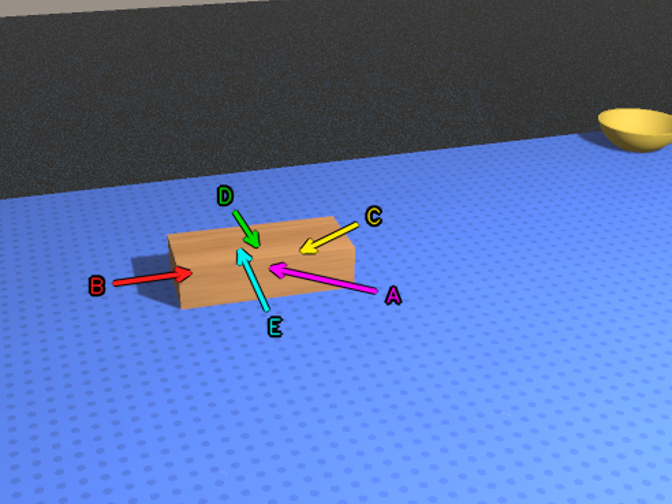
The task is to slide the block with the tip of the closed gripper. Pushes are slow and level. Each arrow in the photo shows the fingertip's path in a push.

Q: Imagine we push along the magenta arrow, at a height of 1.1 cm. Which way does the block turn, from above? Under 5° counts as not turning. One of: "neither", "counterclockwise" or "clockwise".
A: counterclockwise
